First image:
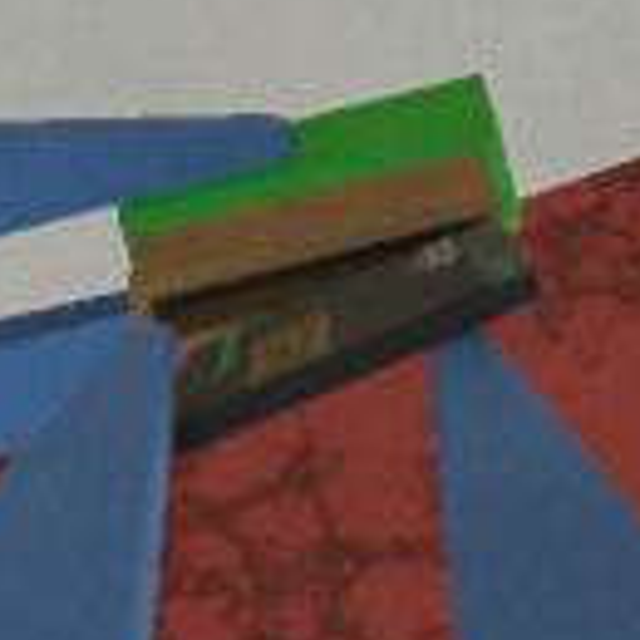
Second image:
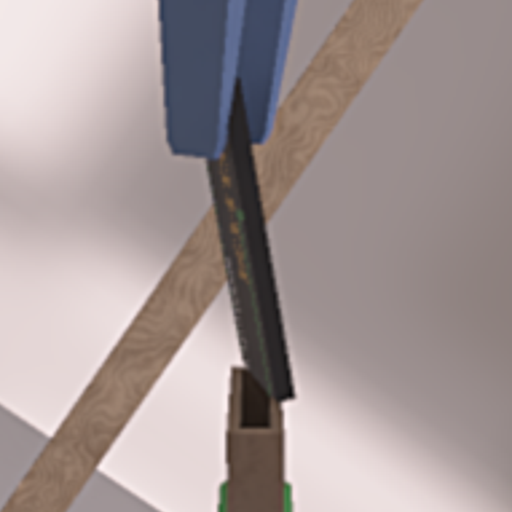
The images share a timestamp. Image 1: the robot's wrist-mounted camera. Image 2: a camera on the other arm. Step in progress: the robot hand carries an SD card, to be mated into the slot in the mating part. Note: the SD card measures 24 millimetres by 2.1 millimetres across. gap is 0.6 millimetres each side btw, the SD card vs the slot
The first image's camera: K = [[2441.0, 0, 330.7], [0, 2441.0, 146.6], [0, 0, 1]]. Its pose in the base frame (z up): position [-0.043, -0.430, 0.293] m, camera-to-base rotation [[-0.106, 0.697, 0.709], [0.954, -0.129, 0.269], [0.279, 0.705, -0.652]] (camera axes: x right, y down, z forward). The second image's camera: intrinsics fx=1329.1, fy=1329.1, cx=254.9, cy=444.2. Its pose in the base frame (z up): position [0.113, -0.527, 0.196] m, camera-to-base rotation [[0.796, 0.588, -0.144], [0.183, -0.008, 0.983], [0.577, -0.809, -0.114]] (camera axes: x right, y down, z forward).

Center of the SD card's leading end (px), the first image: (346, 296)
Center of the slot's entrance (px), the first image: (321, 278)
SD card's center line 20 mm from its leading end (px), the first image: (350, 335)
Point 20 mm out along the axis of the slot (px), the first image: (323, 370)
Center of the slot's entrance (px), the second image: (255, 396)
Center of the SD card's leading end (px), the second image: (267, 380)
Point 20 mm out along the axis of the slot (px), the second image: (255, 211)
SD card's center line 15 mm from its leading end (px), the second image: (243, 245)
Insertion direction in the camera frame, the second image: [0.00, 0.96, 0.30]
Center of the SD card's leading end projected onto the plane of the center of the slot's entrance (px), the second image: (267, 392)
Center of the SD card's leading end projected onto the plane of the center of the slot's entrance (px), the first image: (346, 290)
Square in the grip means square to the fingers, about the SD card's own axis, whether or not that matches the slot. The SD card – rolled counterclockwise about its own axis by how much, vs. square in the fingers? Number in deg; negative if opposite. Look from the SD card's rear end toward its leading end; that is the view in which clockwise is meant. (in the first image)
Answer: +24
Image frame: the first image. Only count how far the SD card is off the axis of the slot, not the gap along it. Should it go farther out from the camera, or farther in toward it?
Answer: Farther in toward the camera, 1 mm.
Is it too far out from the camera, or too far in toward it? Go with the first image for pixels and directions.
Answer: Too far out from the camera, 1 mm.
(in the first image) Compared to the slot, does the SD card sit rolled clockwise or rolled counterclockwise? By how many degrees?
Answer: 9° counterclockwise
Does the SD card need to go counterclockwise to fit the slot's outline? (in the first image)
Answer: No
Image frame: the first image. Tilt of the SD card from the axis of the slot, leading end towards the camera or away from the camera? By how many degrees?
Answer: 10° away
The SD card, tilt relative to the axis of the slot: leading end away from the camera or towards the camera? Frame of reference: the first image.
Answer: Away
